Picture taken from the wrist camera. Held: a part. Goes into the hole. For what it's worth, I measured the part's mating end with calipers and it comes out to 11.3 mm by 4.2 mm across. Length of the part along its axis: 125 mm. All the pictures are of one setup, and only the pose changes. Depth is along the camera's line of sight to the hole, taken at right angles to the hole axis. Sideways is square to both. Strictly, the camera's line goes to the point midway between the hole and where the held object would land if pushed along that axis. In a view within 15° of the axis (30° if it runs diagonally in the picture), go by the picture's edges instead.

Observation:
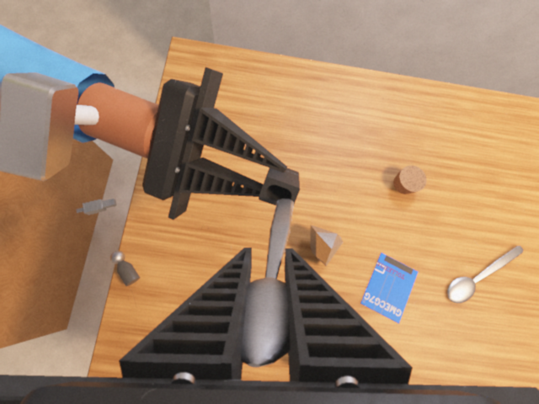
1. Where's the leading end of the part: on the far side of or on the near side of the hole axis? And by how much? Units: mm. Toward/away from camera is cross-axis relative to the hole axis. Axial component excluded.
1.3 mm to the far side
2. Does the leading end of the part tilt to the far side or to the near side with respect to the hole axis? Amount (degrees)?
5.3 degrees to the near side

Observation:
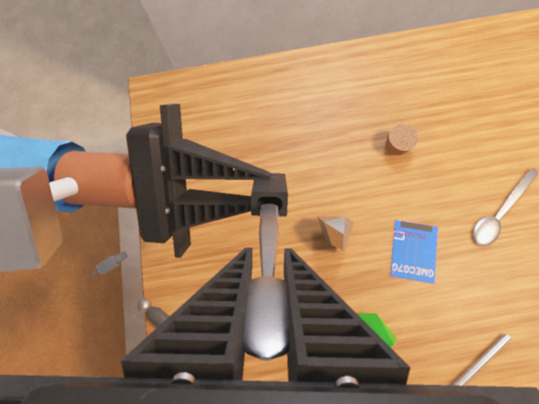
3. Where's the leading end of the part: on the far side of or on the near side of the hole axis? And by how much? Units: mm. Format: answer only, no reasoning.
0.0 mm
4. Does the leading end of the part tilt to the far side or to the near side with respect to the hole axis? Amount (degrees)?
0.0 degrees

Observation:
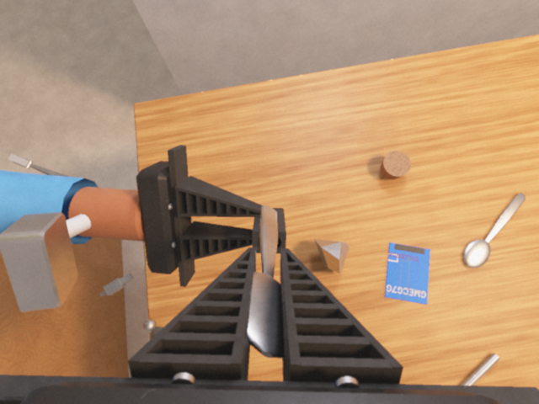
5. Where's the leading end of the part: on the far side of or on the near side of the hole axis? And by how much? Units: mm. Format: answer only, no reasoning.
31.0 mm to the near side
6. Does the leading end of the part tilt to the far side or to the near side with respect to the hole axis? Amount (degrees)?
1.2 degrees to the far side

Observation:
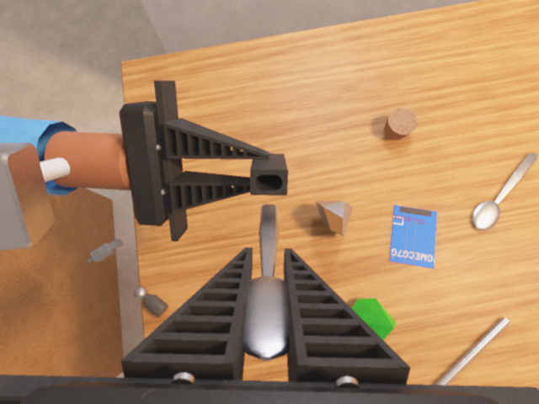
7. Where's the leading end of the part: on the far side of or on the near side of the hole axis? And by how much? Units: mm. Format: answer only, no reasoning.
15.6 mm to the far side
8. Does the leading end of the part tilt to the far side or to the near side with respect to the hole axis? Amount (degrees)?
1.1 degrees to the far side

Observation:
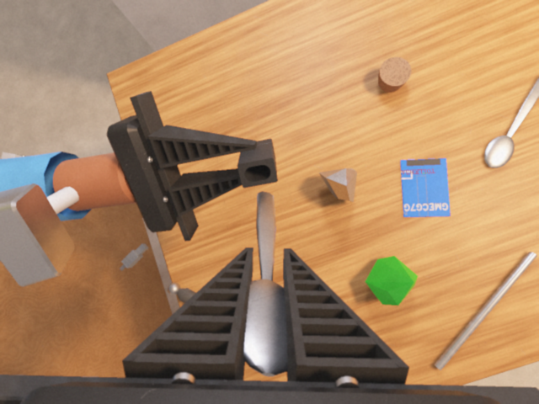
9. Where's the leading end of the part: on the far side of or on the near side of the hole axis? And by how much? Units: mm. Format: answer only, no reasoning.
9.5 mm to the far side
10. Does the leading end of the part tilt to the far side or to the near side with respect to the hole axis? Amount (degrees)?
0.9 degrees to the near side

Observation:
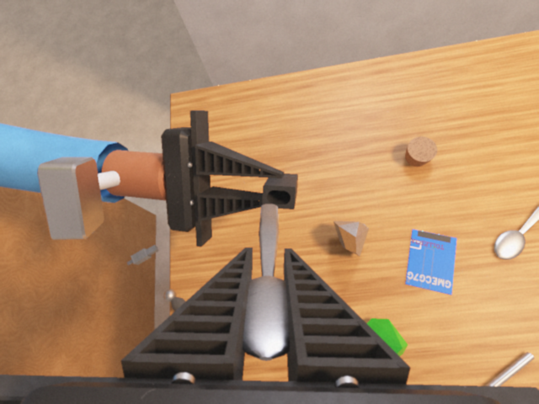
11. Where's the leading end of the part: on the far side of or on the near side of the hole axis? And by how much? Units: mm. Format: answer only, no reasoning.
1.0 mm to the near side
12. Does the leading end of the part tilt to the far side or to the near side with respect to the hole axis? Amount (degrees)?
1.1 degrees to the near side

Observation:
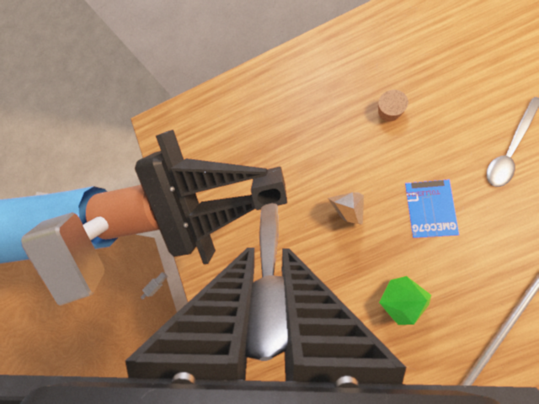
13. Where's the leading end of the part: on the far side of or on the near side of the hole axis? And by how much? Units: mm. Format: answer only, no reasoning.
2.2 mm to the near side
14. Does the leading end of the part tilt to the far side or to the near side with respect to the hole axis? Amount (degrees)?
0.0 degrees

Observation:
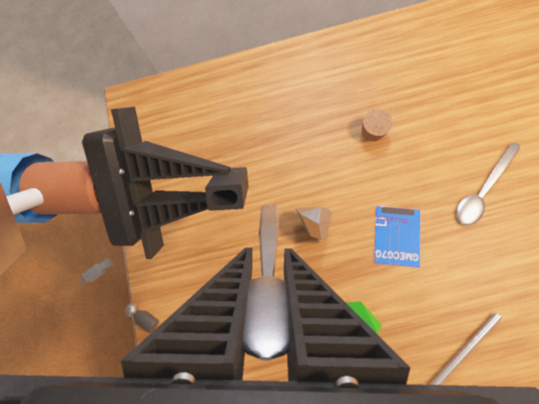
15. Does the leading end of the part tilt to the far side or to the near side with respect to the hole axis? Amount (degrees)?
0.0 degrees
